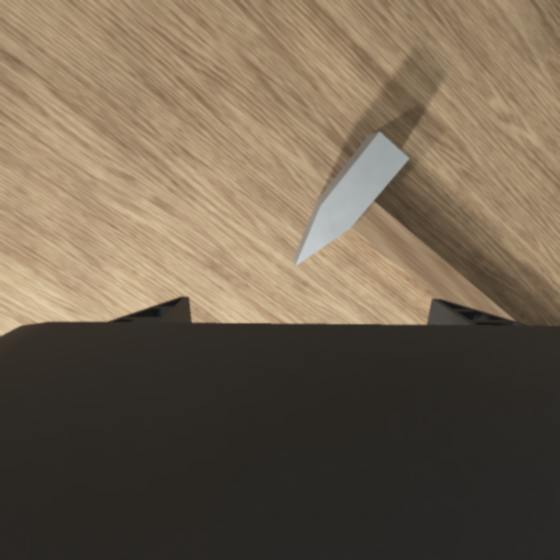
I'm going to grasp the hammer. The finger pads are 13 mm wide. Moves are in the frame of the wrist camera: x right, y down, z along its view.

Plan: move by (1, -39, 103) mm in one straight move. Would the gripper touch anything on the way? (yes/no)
no

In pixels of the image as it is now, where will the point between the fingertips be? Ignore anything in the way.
(297, 241)

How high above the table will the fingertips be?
52 mm

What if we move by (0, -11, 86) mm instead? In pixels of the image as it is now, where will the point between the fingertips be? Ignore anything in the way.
(296, 281)

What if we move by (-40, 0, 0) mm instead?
(200, 312)
